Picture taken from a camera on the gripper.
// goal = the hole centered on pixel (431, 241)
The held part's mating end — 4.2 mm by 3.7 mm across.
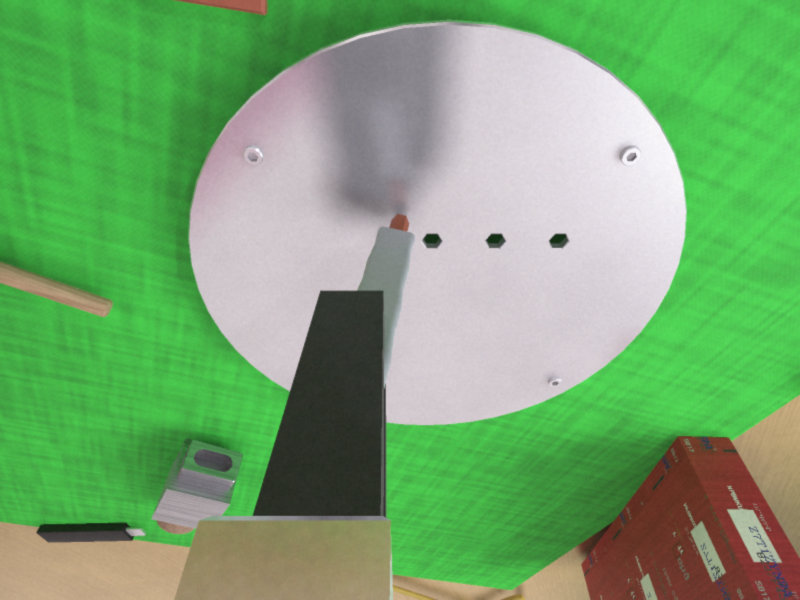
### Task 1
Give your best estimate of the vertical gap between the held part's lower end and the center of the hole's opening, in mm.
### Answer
2.6
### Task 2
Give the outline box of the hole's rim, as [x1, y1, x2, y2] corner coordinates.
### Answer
[422, 234, 441, 248]
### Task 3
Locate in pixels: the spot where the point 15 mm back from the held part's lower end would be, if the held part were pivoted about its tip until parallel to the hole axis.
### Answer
(400, 260)
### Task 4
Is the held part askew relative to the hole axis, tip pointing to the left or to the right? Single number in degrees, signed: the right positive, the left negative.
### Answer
6
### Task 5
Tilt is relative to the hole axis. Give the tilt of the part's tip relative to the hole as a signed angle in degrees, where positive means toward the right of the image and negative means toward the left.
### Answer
+6°
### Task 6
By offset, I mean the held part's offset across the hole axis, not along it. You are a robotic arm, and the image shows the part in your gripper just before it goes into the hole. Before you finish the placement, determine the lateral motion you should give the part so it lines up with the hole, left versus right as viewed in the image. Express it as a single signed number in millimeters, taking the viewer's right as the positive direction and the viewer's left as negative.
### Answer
+7.3 mm
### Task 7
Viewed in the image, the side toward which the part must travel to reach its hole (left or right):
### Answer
Right
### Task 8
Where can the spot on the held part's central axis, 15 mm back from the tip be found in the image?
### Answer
(392, 250)
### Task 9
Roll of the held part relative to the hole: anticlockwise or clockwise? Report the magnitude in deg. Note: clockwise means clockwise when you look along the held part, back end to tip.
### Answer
10° clockwise
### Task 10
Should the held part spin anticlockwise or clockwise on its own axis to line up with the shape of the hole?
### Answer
anticlockwise
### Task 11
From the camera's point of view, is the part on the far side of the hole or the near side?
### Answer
The near side
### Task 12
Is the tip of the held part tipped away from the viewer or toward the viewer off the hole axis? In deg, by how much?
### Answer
10° away
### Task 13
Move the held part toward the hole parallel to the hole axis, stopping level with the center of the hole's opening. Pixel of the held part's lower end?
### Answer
(400, 215)
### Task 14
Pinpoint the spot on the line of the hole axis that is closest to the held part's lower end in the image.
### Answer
(432, 247)
